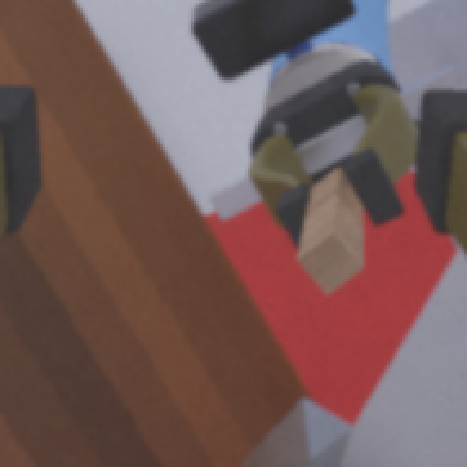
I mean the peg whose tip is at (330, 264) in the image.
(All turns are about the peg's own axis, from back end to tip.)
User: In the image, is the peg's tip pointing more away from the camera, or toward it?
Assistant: toward

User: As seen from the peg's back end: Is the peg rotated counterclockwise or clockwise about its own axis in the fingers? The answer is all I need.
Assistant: clockwise
